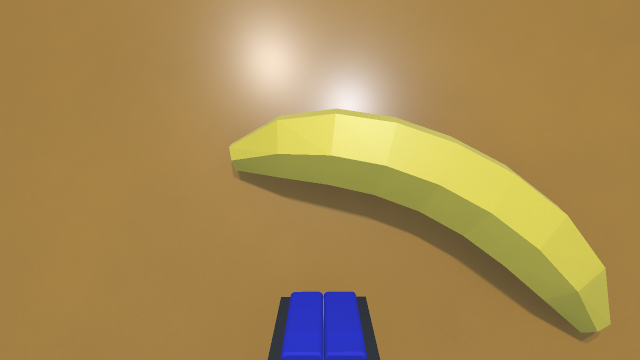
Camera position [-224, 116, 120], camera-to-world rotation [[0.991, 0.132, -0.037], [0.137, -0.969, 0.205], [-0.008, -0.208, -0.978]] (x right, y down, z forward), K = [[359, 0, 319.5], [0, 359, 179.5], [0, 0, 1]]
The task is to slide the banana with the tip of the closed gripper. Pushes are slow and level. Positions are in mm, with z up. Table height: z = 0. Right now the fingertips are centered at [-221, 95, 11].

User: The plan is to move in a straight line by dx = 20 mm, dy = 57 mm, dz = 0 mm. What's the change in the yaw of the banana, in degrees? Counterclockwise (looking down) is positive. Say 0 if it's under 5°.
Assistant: -27

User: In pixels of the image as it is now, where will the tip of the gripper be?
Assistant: [411, 151]
